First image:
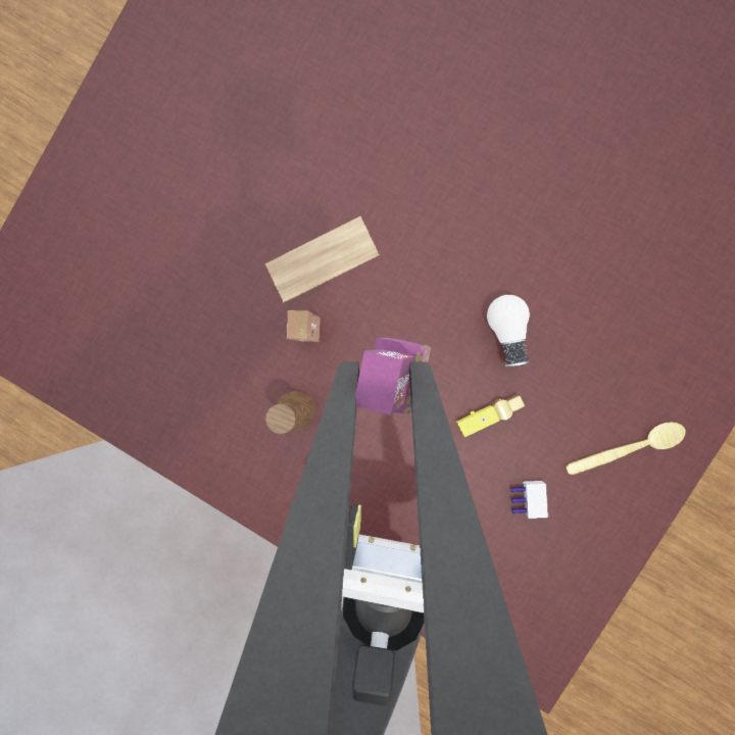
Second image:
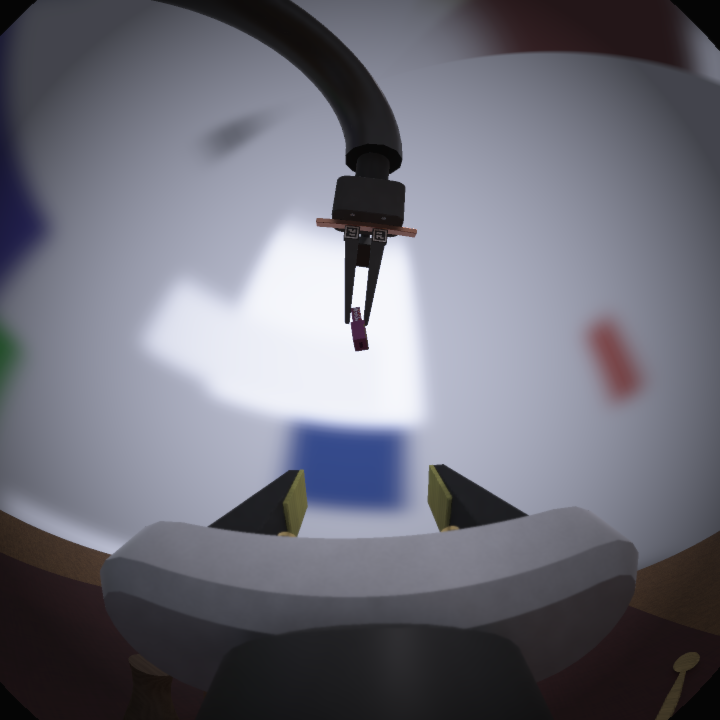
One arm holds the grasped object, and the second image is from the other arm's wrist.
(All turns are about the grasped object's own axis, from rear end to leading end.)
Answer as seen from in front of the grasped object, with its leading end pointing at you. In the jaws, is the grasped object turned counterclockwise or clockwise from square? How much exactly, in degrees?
counterclockwise, 12°

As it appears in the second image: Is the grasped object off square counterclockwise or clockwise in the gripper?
counterclockwise

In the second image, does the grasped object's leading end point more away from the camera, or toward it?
toward

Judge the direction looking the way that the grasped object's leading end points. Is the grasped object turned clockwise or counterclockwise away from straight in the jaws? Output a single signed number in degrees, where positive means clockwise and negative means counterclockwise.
12
